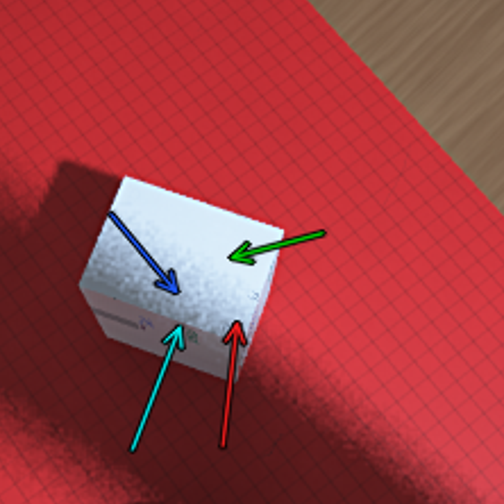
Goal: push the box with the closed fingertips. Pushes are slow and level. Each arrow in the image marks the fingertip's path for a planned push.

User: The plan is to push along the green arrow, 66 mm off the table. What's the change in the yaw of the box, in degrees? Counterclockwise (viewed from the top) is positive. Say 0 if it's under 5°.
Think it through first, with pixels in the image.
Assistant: The push goes from (322, 233) to (232, 257).
In the image, it goes mostly left.
The center of mass is at (185, 289). Projected to the push's height, it's at (183, 270).
The push's line passes through the center of mass.
Pushing left, through the center of mass, slides it with almost no turn.
Answer: 0
